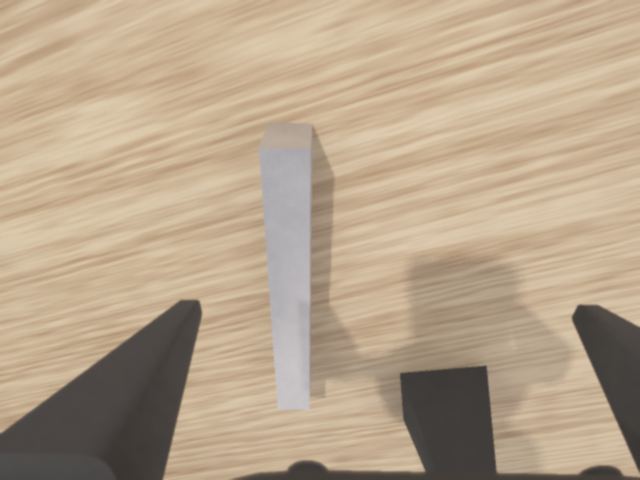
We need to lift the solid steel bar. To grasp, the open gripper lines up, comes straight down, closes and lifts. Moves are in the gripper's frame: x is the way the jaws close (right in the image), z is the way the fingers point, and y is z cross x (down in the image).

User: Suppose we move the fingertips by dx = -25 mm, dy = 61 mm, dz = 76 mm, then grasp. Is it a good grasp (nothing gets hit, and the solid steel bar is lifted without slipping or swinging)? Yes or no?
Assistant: Yes
